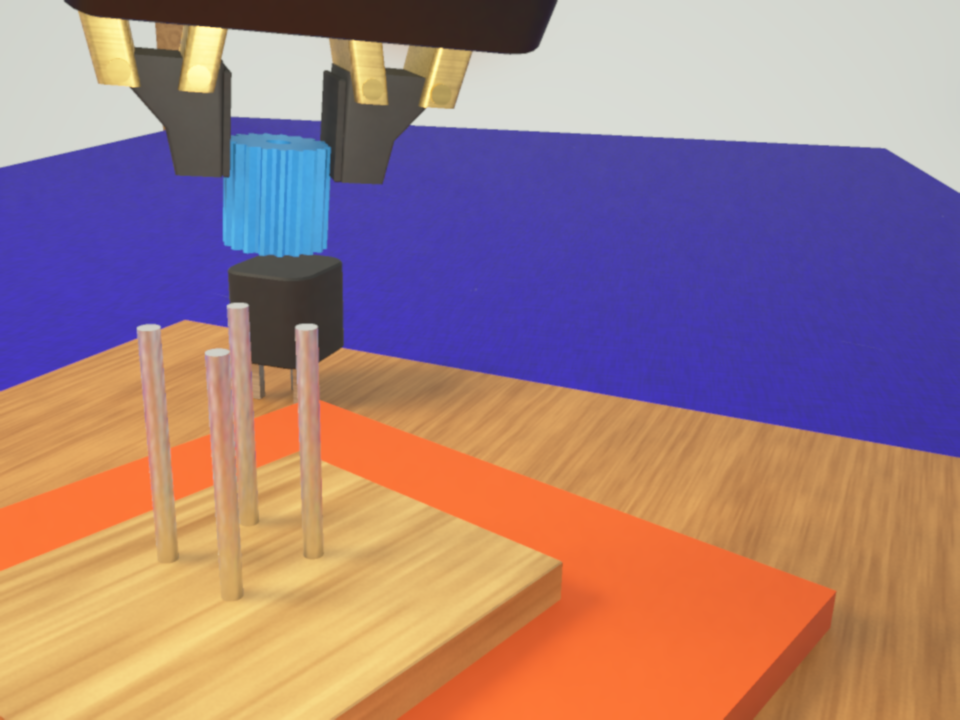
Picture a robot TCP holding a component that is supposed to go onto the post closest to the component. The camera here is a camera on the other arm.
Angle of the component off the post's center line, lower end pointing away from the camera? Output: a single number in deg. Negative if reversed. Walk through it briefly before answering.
Lower end at (275, 243)
20 mm back along its center line: (278, 155)
If it were straight, that would be at (271, 155)
The difference has a component of 0.3 px nearer to the camera
At about 0.63 px/mm, that's 0.3 / 0.63 = 0.5 mm
Its rear end leans asin(0.5 / 20) = 1° that way, so its lower end points further from the camera
Answer: +1

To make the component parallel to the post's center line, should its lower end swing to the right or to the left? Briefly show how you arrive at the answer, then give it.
Lower end at (275, 243)
20 mm back along its center line: (278, 155)
If it were straight, that would be at (271, 155)
The difference has a component of 6.4 px to the right
At about 4.6 px/mm, that's 6.4 / 4.6 = 1.4 mm
Its rear end leans asin(1.4 / 20) = 4° that way, so its lower end points to the left
Answer: right

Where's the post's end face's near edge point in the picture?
(306, 330)

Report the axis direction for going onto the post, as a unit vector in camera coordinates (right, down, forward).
[-0.03, 0.94, 0.33]

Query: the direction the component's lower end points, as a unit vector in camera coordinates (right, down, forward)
[-0.10, 0.94, 0.34]

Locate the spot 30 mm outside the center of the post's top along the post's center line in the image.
(302, 199)

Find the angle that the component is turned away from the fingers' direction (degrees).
0°

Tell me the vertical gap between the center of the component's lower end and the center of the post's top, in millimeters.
19.7 mm

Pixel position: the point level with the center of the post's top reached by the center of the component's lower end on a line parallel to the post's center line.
(278, 325)
